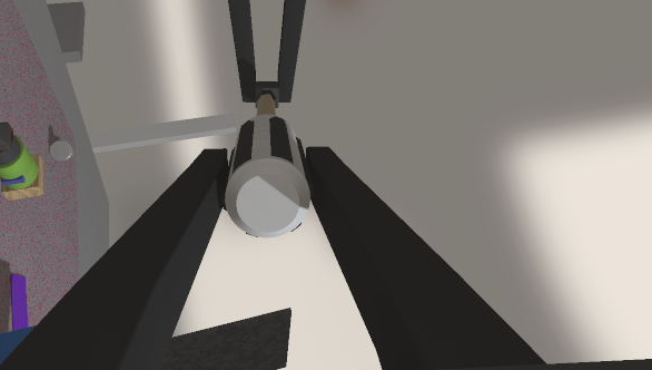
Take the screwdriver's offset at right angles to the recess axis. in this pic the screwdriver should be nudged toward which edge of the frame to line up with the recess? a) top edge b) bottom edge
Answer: a
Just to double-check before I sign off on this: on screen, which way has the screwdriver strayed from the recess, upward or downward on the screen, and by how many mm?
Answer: Downward, 1.3 mm
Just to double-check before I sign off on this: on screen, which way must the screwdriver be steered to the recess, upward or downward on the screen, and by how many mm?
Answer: Upward, 1.3 mm
